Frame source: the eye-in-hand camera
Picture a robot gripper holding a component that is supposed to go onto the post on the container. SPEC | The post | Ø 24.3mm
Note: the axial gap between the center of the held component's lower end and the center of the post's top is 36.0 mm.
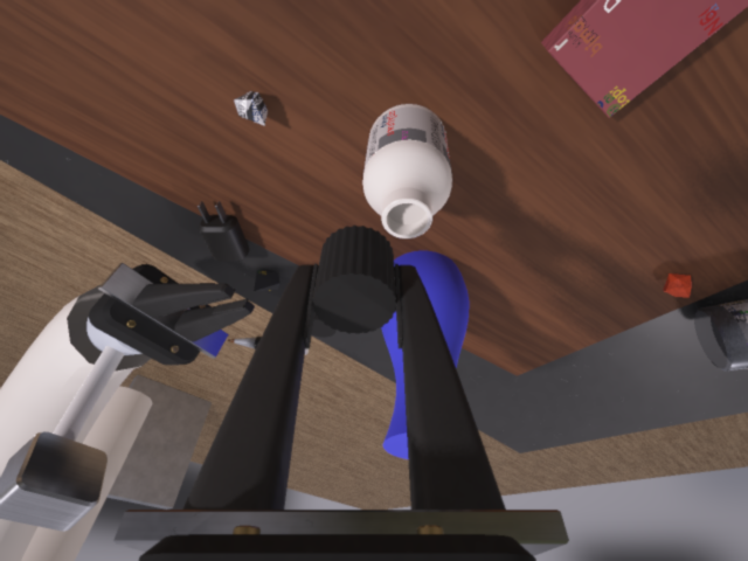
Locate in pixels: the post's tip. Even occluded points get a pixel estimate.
(406, 220)
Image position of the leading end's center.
(357, 256)
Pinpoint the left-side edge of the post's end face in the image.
(382, 218)
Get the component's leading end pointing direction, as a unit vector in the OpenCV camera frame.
[0.00, -0.65, 0.76]
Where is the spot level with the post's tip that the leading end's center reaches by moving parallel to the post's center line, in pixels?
(364, 201)
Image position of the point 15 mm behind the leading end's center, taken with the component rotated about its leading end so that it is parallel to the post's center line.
(353, 284)
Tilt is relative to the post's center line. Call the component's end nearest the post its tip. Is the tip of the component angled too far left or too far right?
Too far left
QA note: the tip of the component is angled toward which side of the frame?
Left
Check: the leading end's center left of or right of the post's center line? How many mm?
20.4 mm left
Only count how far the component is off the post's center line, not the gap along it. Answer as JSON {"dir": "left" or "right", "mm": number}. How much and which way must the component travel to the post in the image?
{"dir": "right", "mm": 20.4}
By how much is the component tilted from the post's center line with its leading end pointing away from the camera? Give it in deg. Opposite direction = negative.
7.6
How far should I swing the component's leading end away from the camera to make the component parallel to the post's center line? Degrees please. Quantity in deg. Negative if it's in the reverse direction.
-7.6
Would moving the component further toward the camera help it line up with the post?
No
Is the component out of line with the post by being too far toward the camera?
Yes
